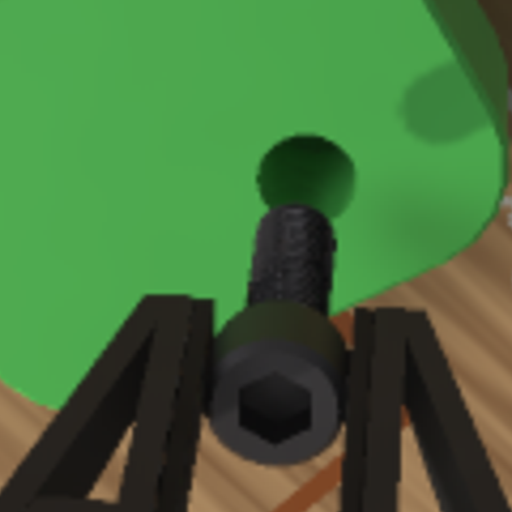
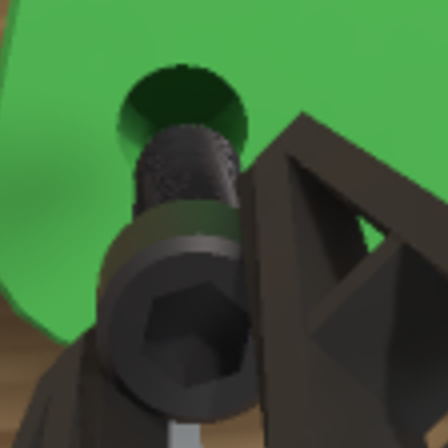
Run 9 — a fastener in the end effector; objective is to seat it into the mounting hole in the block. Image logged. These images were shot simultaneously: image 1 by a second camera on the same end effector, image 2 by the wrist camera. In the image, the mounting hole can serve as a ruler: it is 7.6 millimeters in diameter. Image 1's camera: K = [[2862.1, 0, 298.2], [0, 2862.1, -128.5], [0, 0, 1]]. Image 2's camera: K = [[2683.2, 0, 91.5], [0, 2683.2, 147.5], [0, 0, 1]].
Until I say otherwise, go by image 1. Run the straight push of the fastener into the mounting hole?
Yes. It's lined up and straight, so push it straight in.
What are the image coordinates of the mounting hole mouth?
(307, 180)
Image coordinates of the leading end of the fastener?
(296, 237)
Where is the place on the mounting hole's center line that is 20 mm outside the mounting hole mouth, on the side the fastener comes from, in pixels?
(291, 307)
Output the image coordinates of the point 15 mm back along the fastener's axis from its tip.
(283, 338)
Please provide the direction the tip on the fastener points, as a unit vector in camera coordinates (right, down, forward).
[0.06, -0.33, 0.94]
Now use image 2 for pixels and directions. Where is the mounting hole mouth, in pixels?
(182, 128)
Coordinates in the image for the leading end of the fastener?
(187, 174)
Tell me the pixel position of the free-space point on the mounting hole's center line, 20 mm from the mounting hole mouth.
(186, 238)
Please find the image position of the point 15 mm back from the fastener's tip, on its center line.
(192, 266)
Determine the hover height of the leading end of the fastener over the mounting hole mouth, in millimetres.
10
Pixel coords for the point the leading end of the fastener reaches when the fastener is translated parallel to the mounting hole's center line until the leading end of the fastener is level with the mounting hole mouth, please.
(185, 125)
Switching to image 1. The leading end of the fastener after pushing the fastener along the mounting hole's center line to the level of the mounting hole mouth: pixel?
(303, 180)
